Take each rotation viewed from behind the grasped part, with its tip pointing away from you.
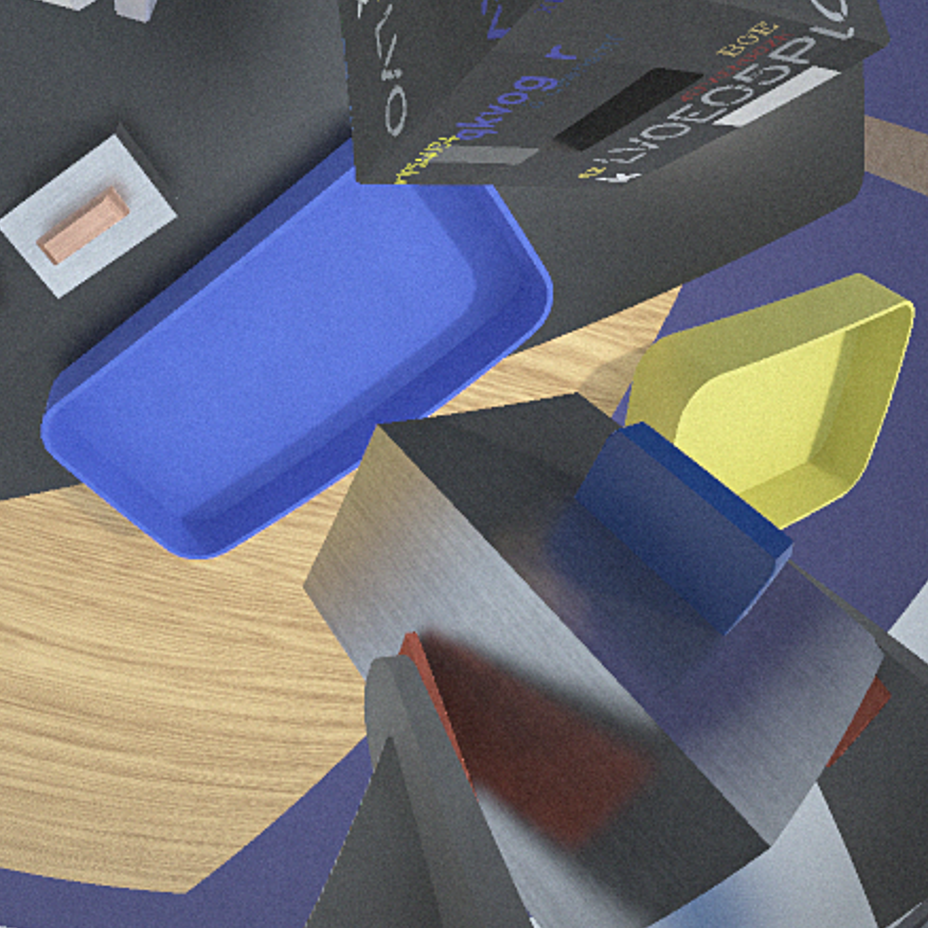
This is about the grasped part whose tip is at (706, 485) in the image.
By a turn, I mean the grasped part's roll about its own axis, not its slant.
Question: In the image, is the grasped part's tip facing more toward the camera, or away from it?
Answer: Toward
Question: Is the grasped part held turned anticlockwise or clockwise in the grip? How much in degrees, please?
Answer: Clockwise, 20°
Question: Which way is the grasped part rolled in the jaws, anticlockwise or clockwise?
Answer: Clockwise
